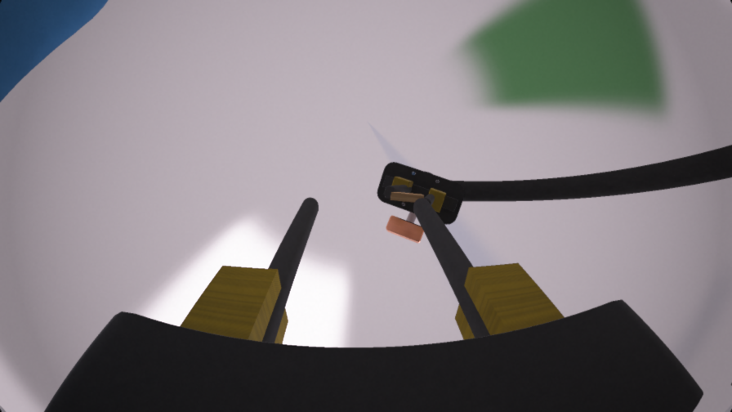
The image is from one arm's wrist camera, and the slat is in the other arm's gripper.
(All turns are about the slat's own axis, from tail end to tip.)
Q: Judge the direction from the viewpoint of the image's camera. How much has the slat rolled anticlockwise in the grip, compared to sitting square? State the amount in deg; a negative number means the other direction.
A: 13
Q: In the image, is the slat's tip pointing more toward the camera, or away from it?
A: toward
